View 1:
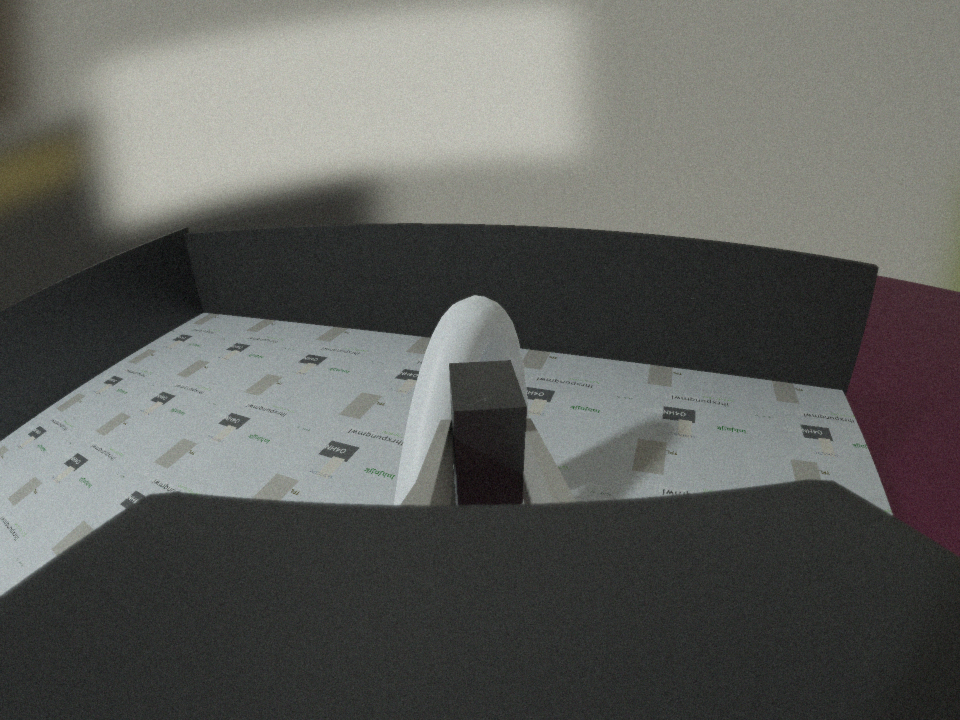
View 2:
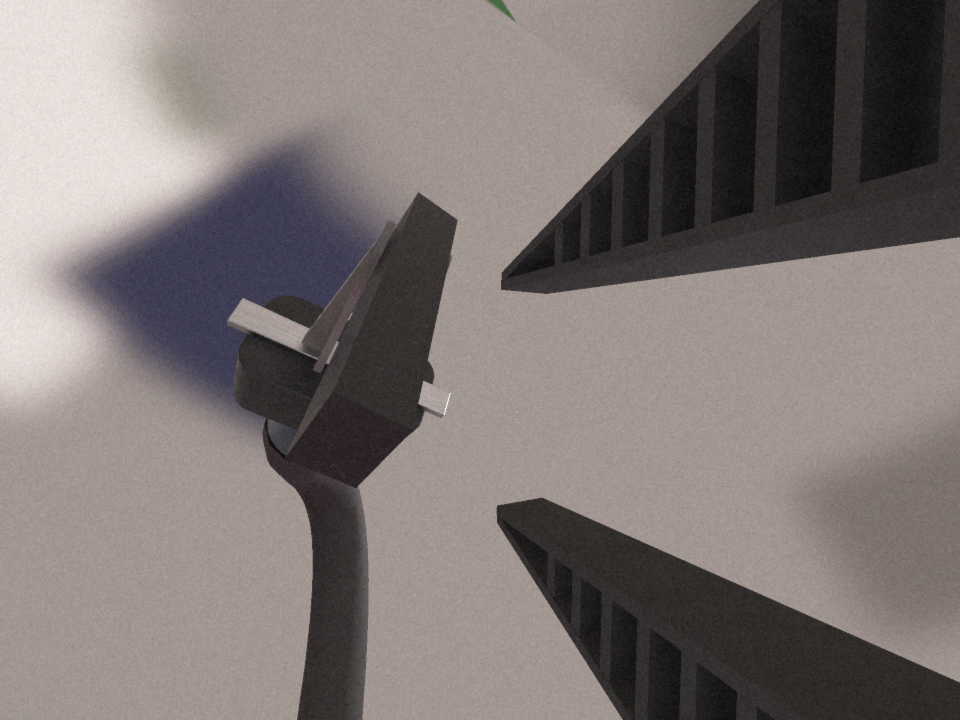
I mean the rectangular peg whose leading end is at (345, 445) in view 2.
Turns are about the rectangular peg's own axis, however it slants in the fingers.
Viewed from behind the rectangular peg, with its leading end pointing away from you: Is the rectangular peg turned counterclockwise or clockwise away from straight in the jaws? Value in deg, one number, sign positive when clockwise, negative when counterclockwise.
-5
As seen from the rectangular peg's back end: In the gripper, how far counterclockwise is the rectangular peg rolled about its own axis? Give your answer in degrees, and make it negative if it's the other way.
5
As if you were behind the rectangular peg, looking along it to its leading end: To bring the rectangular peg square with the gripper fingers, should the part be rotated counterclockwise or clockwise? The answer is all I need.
Clockwise
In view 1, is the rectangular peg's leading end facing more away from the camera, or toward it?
Away
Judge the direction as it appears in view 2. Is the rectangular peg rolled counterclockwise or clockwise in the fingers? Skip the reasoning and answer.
Clockwise
